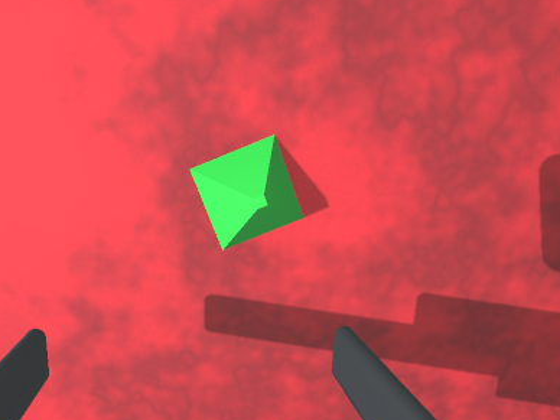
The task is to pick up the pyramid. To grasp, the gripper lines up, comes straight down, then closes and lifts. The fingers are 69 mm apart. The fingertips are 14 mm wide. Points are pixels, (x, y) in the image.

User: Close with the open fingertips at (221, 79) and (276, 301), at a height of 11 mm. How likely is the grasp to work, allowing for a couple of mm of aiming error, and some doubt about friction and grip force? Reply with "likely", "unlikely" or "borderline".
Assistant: borderline
